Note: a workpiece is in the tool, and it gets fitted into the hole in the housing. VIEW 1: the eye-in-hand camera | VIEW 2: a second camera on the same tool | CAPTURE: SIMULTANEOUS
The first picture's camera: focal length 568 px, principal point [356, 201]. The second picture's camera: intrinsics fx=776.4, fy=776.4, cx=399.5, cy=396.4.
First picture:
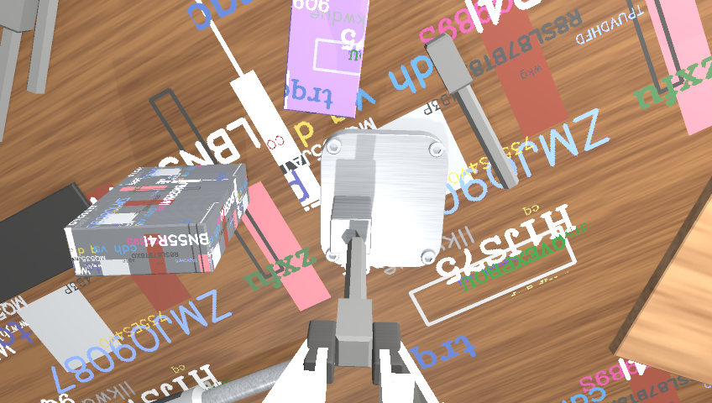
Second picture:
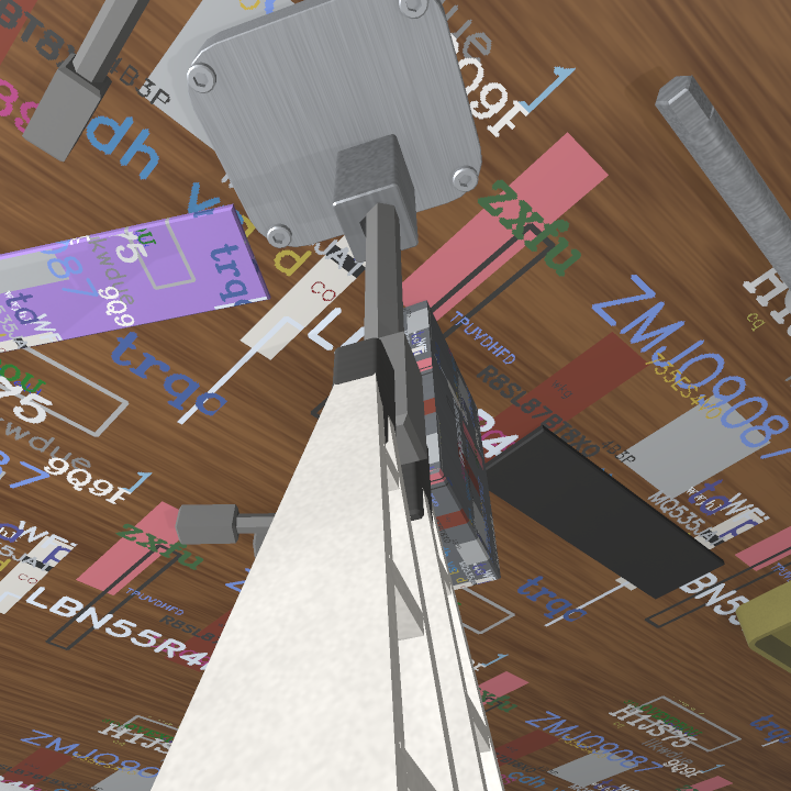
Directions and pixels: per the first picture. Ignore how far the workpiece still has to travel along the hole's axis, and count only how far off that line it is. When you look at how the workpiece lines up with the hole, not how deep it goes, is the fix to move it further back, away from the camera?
No
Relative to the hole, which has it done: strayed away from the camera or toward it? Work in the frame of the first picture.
away
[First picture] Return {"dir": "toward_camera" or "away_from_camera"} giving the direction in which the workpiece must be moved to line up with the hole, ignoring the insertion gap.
{"dir": "toward_camera"}
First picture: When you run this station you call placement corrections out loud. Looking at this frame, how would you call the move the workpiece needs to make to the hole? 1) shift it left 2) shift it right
1
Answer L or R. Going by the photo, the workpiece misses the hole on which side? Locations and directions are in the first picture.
R
